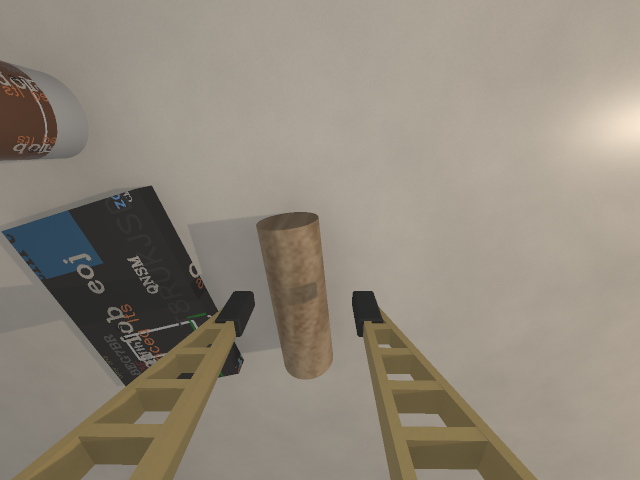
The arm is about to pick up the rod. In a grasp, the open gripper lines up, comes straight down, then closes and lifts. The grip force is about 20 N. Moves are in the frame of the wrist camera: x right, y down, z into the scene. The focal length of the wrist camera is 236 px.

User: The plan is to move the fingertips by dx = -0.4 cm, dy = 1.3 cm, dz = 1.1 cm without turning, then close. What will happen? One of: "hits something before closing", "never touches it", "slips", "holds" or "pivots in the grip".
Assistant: never touches it

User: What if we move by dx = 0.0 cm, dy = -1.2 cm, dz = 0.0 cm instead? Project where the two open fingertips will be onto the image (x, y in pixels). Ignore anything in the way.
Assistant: [254, 271] and [352, 271]
